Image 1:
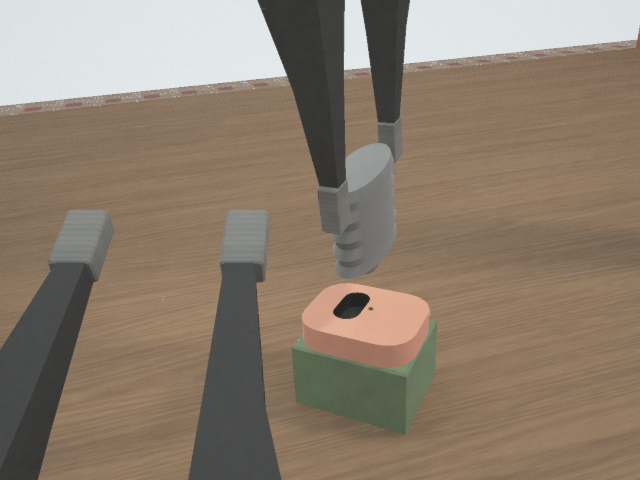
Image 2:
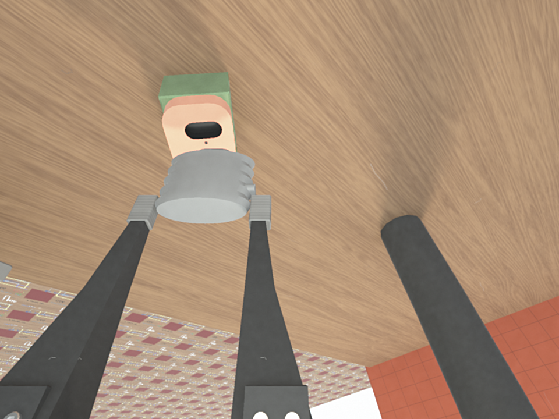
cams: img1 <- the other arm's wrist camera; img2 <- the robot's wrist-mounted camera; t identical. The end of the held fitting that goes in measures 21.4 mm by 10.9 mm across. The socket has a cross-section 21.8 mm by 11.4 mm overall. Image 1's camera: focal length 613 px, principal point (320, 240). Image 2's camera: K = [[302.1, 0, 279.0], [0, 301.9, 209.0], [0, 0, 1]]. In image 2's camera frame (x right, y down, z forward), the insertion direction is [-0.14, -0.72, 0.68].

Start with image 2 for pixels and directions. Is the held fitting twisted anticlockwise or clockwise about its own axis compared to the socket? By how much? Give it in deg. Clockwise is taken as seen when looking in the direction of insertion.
0°

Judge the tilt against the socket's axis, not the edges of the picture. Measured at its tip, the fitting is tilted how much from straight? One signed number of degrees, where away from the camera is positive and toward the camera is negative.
-2°

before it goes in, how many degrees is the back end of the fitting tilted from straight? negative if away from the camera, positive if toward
-2°

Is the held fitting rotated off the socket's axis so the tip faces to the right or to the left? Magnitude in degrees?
8° right

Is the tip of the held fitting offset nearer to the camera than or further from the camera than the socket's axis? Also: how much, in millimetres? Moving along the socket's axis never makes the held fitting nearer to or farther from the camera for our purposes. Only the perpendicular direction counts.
4 mm further

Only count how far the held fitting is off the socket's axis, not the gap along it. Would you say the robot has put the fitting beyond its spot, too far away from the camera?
Yes
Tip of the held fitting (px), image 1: (368, 260)
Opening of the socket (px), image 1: (351, 305)
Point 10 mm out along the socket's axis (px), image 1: (351, 284)
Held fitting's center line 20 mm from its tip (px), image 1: (364, 218)
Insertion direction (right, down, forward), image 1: [0.05, 0.90, 0.43]
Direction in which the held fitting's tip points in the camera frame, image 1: [0.11, 0.83, 0.54]
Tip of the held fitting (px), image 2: (215, 156)
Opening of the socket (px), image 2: (203, 130)
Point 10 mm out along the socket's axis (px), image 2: (203, 140)
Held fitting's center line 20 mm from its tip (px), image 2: (209, 179)
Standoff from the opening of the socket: 19 mm
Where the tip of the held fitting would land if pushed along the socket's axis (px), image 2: (215, 137)
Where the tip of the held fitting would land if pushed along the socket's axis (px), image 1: (368, 300)
